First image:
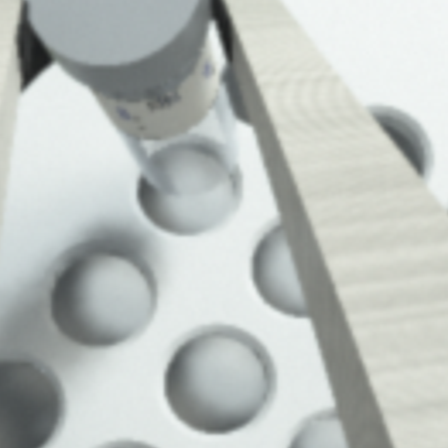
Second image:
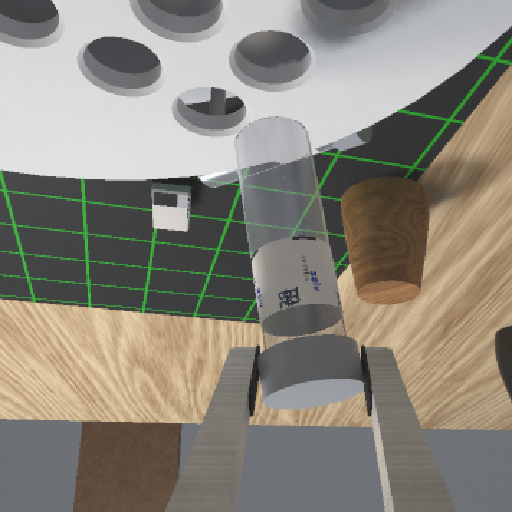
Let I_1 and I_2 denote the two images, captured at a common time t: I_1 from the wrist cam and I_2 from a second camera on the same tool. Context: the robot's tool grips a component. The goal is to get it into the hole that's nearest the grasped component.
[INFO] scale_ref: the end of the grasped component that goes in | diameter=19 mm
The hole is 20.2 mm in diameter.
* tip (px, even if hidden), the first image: (188, 148)
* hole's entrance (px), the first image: (186, 186)
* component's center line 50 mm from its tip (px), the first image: (138, 37)
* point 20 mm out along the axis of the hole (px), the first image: (187, 152)
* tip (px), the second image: (271, 138)
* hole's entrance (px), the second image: (272, 63)
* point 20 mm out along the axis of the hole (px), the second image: (271, 127)
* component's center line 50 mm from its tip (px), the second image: (302, 320)
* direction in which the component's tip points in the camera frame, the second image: [-0.16, -0.93, 0.32]
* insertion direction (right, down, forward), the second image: [0.00, -0.95, 0.31]
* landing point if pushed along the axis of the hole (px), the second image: (272, 61)
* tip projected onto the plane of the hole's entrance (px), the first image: (186, 188)
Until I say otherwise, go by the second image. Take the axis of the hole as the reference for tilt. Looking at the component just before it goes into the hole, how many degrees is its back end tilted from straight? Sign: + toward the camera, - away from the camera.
+2°
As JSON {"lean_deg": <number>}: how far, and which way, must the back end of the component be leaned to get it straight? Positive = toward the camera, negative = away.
{"lean_deg": -2}
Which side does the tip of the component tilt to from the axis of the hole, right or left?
left
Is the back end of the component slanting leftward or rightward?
It slants rightward.
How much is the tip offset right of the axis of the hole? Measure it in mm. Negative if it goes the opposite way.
0.0
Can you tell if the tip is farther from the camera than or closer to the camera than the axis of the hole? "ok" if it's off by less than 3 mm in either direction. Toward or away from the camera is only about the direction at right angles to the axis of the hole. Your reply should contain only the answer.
ok
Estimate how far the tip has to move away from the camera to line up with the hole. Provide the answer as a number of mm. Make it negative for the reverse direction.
0.4
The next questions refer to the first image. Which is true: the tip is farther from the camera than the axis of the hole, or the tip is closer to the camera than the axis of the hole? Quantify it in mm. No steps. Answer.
closer, 0.4 mm
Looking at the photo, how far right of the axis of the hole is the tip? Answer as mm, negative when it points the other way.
0.1
